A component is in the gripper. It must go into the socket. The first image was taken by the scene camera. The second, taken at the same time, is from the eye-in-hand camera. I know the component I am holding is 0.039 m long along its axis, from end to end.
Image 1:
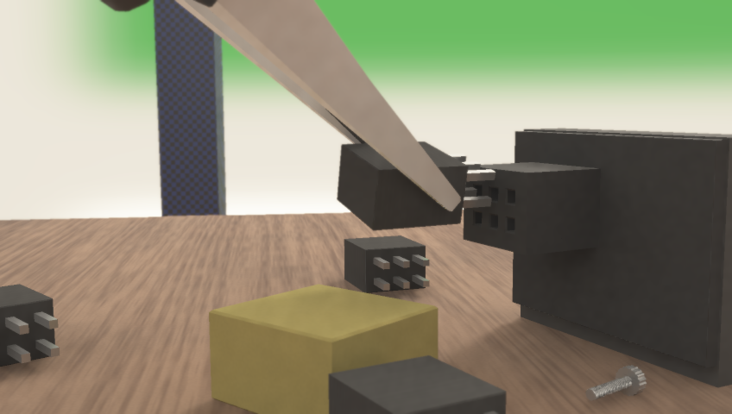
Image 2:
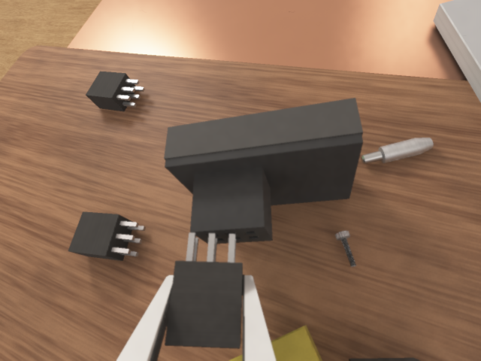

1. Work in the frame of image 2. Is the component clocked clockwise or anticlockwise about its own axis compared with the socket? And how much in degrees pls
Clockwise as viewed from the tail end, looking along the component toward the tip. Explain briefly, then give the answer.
Across its tip, its midline runs from [191, 235] to [235, 237]
Matched to the socket, that would run from [192, 237] to [234, 236]
So it's rolled about 13° clockwise
=> Clockwise, 13°
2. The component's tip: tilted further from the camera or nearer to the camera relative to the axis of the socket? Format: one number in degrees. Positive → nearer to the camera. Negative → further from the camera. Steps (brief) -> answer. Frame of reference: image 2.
If it were straight, the component would be seen about 75° from end-on
It's seen about 76° from end-on
Its tail end leans 76 - 75 = 1° further from the camera, so its tip points nearer to the camera
=> 1
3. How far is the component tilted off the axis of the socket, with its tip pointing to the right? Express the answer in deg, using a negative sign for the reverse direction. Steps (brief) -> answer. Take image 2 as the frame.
Tip at [213, 236]
30 mm back along its center line: [207, 317]
If it were straight, that would be at [210, 317]
The difference has a component of 2.8 px to the left
At about 2.73 px/mm, that's 2.8 / 2.73 = 1.0 mm
Its tail end leans asin(1.0 / 30) = 2° that way, so its tip points to the right
=> 2
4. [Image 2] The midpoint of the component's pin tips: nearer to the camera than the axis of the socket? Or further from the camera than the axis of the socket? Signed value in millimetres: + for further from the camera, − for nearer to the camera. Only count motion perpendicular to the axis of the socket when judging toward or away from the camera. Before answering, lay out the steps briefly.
Image 2: tip at [213, 236], socket at [233, 236]
Image 1: tip at [476, 179], socket at [493, 208]
Let g be the gap along the axis, d the offset away from image 2's camera, and s the offset to the right in image 2
s ≈ -8.5 mm
In image 2 it looks 0.1 mm out along the axis: 0.97 g + 0.25 d + 0.01 s = 0.1
In image 1 it looks -8.8 mm across the axis (down is positive): 0.9 d + 0.44 s = -8.8
Solving: g = 1.6 mm, d = -5.6 mm
=> -5.6
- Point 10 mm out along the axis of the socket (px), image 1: [464, 210]
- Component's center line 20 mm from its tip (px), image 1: [416, 182]
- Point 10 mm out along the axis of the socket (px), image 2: [233, 260]
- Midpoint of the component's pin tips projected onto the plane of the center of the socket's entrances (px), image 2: [213, 232]
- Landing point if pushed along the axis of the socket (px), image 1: [480, 179]
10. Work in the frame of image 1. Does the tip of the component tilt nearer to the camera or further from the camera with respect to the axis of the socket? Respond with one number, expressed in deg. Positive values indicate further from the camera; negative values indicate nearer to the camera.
-2
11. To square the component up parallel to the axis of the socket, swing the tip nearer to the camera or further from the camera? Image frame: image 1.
Further
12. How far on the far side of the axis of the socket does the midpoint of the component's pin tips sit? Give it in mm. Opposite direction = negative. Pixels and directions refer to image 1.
5.3
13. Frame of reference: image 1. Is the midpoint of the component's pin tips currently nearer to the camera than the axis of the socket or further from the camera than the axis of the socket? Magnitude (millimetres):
Further, 5.3 mm
